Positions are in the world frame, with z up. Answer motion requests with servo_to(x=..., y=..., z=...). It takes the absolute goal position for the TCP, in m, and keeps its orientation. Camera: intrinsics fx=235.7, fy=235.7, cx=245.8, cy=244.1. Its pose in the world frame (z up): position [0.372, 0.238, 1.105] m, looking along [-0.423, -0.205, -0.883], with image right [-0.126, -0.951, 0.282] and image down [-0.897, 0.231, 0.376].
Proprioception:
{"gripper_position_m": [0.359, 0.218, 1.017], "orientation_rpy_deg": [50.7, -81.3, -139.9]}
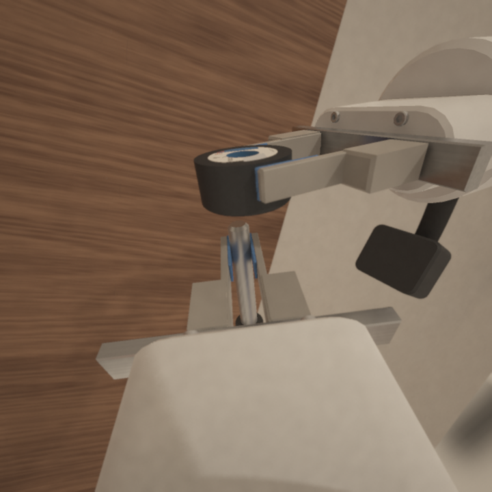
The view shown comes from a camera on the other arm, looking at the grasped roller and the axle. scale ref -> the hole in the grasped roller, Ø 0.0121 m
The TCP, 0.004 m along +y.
servo_to(x=0.359, y=0.222, z=1.017)
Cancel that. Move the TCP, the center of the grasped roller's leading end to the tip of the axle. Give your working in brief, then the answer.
Now at [0.359, 0.218, 1.017]
Move by [-0.013, 0.003, -0.010]
x: 0.359 - 0.013 = 0.346
y: 0.218 + 0.003 = 0.221
z: 1.017 - 0.010 = 1.007
Answer: servo_to(x=0.346, y=0.221, z=1.007)
